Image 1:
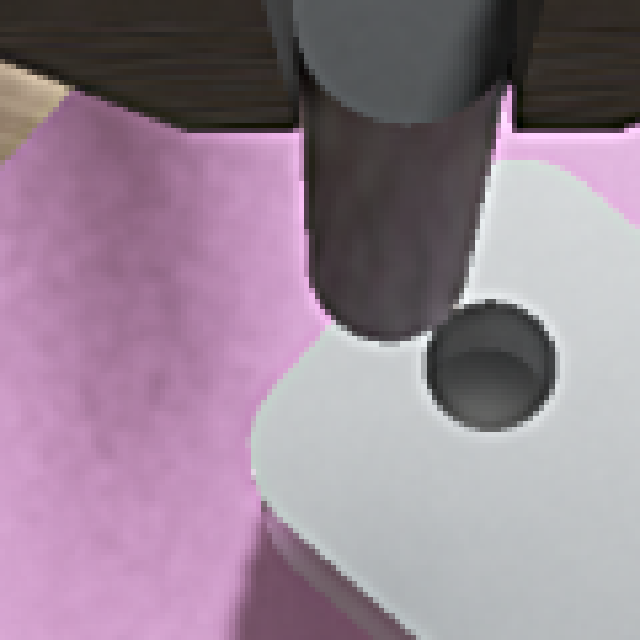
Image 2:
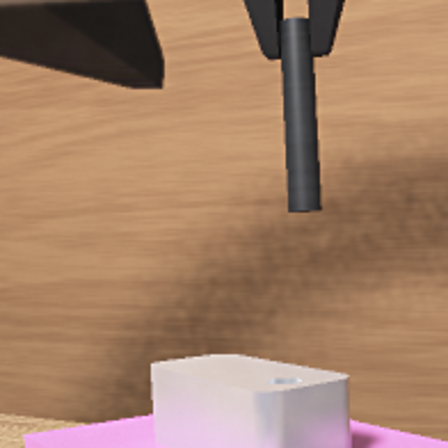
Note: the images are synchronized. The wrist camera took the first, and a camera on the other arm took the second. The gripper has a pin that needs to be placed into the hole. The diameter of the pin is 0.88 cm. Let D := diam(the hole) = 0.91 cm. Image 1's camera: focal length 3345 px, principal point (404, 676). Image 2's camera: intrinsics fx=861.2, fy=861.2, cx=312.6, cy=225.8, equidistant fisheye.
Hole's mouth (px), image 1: (490, 365)
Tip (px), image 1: (388, 262)
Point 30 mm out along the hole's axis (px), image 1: (503, 263)
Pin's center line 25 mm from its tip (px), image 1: (396, 161)
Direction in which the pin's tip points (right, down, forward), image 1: [-0.02, 0.07, 1.00]
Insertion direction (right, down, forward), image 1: [0.00, 0.11, 0.99]
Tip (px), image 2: (305, 211)
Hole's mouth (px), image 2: (284, 380)
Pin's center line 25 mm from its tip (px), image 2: (300, 117)
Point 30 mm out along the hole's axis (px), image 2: (279, 267)
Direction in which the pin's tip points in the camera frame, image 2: [0.05, 1.00, -0.04]
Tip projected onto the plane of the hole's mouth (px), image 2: (311, 378)
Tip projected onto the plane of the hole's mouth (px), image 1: (391, 414)
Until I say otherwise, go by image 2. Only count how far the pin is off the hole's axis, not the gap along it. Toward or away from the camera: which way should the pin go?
Toward the camera
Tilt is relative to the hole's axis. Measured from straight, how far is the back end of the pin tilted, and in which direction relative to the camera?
3°, away from the camera
